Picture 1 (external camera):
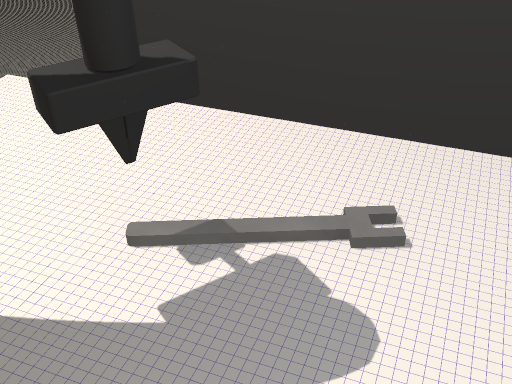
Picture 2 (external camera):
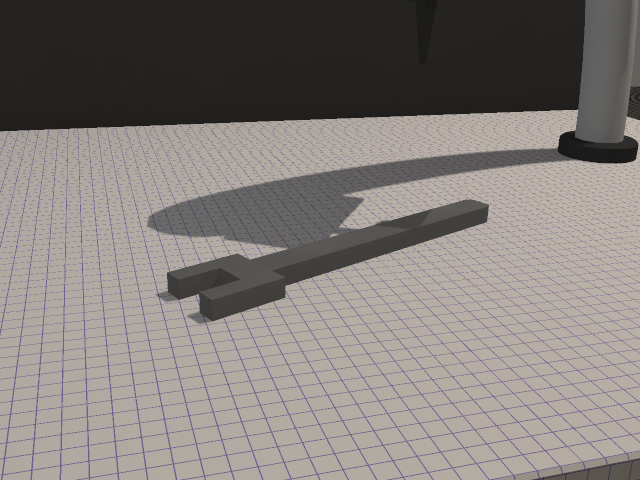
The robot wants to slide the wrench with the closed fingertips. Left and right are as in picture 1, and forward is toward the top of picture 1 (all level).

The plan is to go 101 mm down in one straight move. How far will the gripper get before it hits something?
All the way
